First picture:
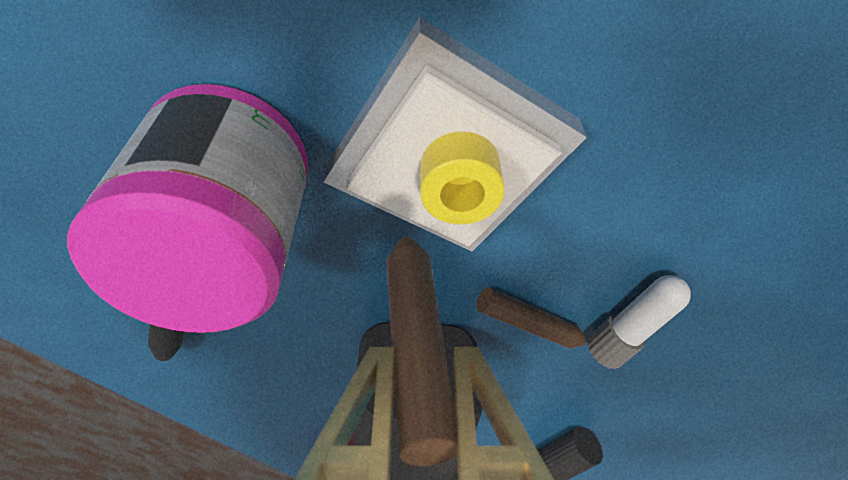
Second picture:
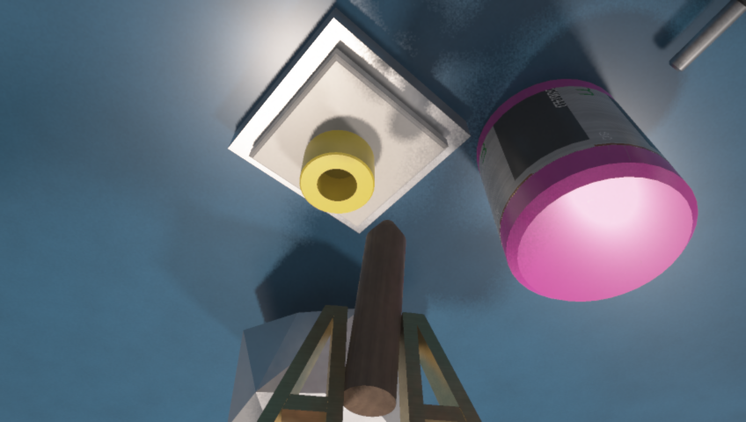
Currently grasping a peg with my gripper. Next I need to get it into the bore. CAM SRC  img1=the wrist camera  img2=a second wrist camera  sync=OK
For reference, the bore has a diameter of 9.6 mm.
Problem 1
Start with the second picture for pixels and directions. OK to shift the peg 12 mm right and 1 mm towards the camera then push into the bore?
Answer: No. That move goes the wrong way. Swing the peg's back end 6° right, pivoting on its leading end. Move the peg 12 mm left and 1 mm towards the camera. Then guide it straight in.
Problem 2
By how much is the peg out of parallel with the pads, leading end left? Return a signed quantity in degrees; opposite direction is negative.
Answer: -6
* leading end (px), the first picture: (406, 243)
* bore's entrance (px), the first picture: (462, 195)
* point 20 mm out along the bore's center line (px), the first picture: (467, 263)
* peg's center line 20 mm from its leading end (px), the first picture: (415, 326)
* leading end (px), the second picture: (387, 225)
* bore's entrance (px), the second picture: (337, 185)
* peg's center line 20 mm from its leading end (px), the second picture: (380, 293)
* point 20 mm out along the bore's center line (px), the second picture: (332, 242)
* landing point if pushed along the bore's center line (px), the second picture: (385, 188)
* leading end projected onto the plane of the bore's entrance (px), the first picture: (407, 198)
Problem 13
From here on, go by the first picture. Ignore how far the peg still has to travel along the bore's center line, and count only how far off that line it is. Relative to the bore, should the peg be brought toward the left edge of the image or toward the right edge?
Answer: It should be brought toward the right edge.
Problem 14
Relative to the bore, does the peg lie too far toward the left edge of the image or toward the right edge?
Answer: It lies too far toward the left edge.
